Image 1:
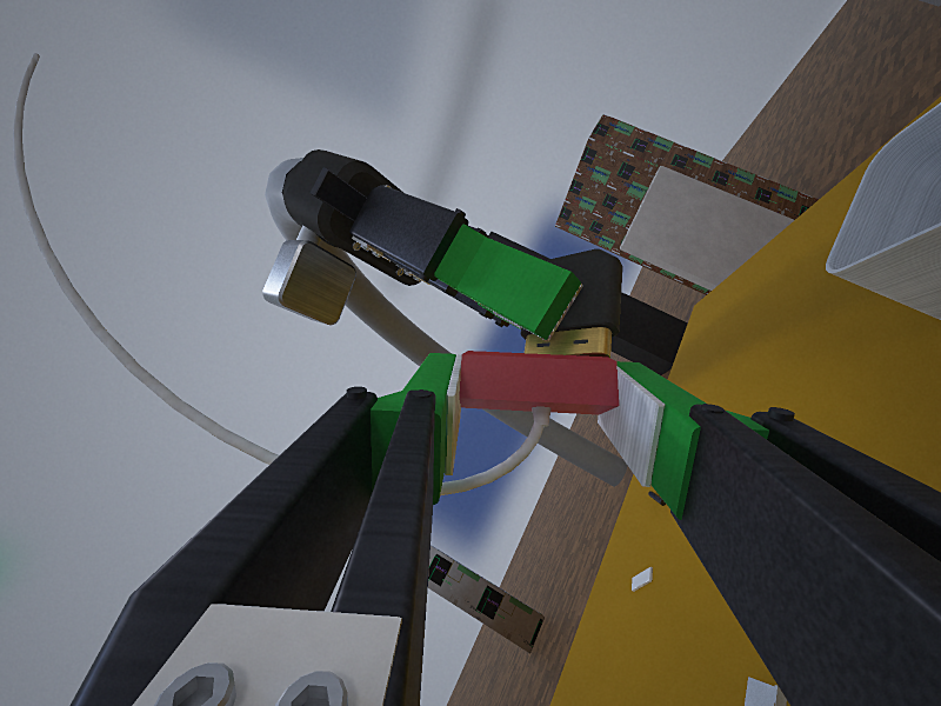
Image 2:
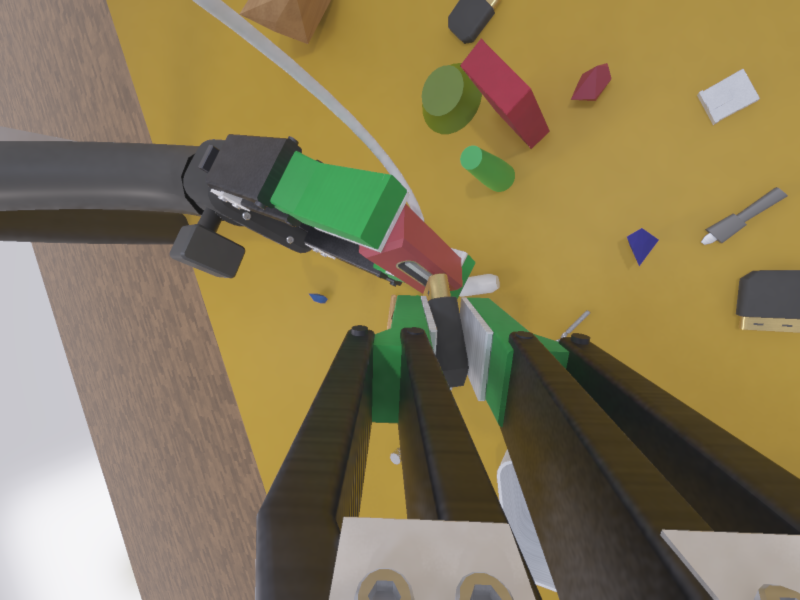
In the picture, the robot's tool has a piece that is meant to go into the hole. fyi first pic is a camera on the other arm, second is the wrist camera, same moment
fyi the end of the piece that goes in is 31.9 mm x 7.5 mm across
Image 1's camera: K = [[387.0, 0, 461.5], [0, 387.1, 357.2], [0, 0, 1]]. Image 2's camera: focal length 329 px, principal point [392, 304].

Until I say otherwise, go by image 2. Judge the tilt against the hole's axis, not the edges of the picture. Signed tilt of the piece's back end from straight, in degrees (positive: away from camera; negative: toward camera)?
+5°
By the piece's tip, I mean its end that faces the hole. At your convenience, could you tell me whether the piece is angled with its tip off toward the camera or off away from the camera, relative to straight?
Toward
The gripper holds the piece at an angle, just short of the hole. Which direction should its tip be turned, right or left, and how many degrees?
Right, 8 degrees
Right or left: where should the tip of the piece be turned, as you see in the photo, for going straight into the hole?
right
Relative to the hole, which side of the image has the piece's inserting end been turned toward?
Left
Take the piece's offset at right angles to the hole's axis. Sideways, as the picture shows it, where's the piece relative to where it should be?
Too far right
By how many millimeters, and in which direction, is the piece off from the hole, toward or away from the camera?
7.0 mm away from the camera
